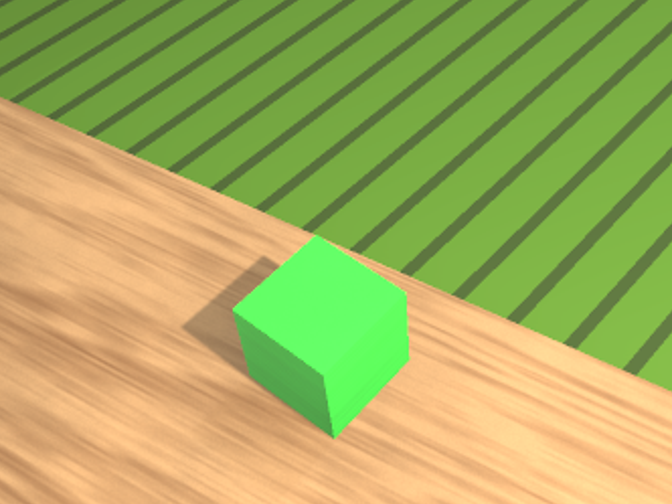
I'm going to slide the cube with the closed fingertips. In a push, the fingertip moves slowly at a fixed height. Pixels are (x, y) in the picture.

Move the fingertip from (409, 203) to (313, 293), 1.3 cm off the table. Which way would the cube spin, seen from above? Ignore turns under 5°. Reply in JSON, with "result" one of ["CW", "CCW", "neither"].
{"result": "CCW"}
